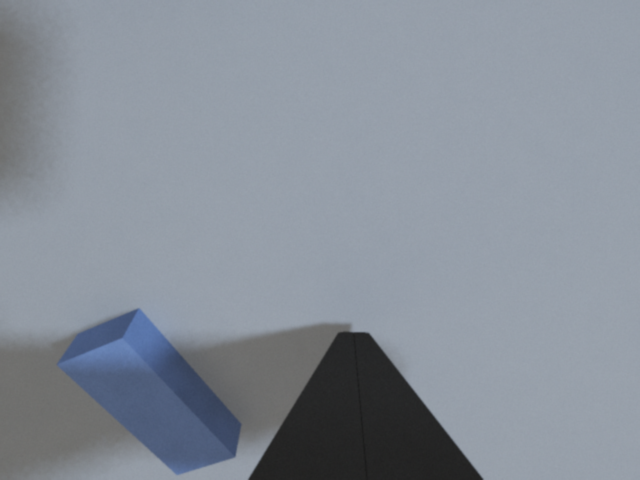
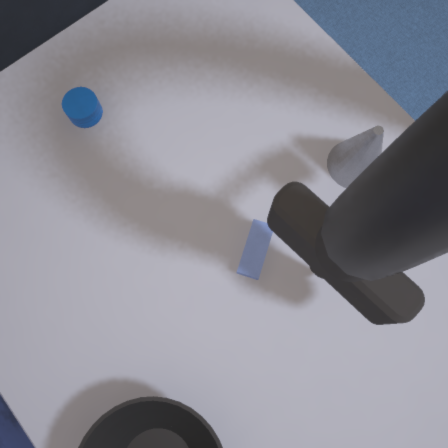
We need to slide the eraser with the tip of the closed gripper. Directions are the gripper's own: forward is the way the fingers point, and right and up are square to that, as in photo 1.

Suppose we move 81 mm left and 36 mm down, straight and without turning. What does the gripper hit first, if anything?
The eraser

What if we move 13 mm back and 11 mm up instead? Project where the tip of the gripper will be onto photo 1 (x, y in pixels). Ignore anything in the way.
(358, 341)

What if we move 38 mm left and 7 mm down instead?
(218, 353)

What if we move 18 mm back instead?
(357, 387)
